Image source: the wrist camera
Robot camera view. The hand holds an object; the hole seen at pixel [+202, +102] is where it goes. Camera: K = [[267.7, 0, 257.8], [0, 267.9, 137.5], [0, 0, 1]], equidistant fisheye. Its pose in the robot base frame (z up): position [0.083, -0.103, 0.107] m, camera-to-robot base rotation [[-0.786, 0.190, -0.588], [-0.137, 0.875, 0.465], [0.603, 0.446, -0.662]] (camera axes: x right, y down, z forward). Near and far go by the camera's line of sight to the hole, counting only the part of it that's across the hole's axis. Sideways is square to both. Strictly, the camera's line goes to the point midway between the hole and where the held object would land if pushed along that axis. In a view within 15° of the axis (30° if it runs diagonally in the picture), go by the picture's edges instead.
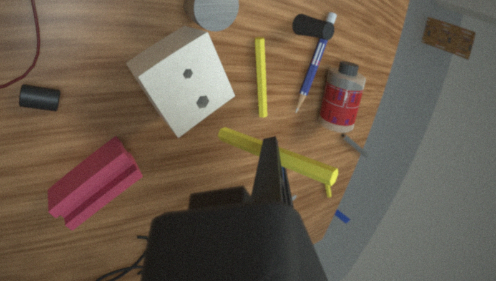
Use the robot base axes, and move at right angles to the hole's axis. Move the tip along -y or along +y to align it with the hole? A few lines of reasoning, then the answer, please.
Move down in the image ≈ -8.1 mm, along [0.67, 0.74, 0.00]
Move farther from the camera ≈ -14.1 mm, along [-0.74, 0.67, 0.00]
y: -8.1 × 0.74 + -14.1 × 0.67 = -15.4 mm
So: -y
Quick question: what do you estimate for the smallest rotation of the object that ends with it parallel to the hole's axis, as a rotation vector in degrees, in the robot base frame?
[-8, 11, 0]
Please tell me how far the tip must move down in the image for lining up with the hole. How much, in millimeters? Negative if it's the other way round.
-8.1
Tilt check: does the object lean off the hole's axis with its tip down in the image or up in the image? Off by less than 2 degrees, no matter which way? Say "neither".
down
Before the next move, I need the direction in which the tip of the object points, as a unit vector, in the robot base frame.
[0.20, 0.14, -0.97]
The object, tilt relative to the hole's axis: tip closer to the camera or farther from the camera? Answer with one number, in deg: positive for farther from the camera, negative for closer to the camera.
-3
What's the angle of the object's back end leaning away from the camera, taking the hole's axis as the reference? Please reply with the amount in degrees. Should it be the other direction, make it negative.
3
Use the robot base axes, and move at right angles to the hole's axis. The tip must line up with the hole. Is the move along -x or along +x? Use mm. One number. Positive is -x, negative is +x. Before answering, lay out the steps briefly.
Move down in the image ≈ -8.1 mm, along [0.67, 0.74, 0.00]
Move farther from the camera ≈ -14.1 mm, along [-0.74, 0.67, 0.00]
x: -8.1 × 0.67 + -14.1 × -0.74 = 5.0 mm
So: -5.0
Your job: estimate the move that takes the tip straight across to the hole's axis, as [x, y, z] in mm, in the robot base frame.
[5.1, -15.5, 0.0]
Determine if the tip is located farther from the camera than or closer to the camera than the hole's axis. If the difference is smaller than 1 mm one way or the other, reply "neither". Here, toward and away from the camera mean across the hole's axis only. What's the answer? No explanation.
farther
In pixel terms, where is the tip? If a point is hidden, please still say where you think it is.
(222, 133)
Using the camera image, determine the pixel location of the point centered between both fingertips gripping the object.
(273, 147)
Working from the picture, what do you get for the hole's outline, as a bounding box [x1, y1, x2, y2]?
[196, 95, 209, 108]
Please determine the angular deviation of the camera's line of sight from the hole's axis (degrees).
34
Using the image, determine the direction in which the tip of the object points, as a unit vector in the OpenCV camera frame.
[-0.76, -0.28, 0.59]
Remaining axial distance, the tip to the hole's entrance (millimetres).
21.7 mm
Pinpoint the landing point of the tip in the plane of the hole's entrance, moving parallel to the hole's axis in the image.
(207, 120)
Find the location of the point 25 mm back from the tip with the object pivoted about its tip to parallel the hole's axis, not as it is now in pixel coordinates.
(243, 151)
